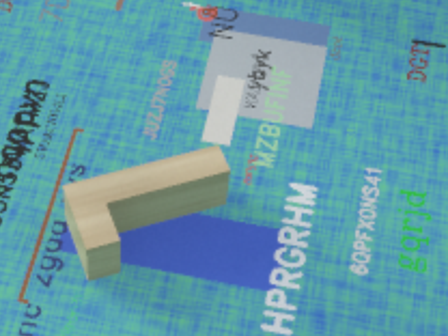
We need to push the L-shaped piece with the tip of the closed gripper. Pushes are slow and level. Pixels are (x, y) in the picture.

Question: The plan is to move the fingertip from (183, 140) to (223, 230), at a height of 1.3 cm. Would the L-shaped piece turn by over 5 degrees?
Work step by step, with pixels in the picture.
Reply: In the picture, it goes mostly down.
The center of mass is at (135, 205).
The push's line passes right of the center of mass.
Pushing down, right of the center of mass, turns it clockwise.
Answer: Yes.
